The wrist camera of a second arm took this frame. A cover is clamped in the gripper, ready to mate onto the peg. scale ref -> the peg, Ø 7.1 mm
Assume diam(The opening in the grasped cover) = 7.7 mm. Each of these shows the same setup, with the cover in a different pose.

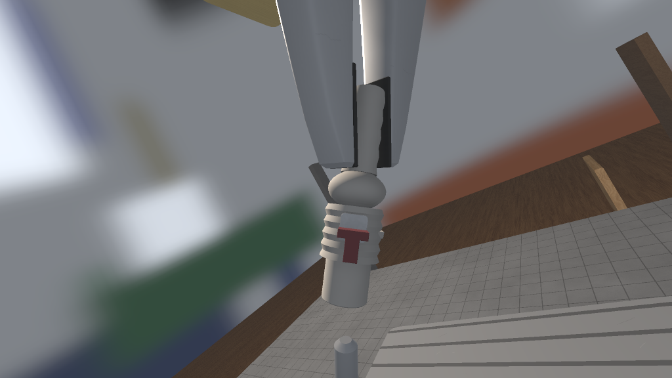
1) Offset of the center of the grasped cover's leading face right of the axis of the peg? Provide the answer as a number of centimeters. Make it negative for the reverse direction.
-0.02
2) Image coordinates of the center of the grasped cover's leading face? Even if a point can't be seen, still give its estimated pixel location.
(344, 299)

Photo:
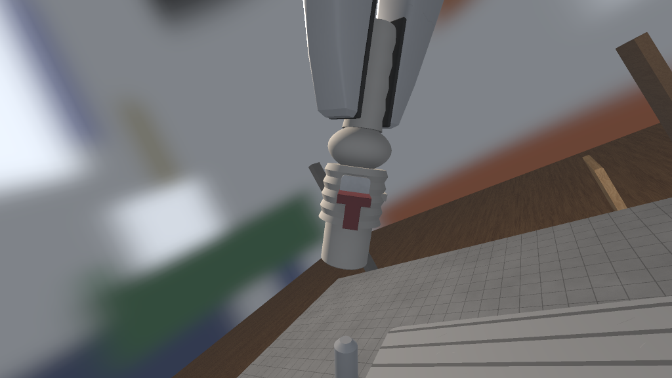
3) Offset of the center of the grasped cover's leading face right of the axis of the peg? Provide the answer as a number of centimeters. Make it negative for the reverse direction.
0.00
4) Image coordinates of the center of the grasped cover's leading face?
(343, 259)
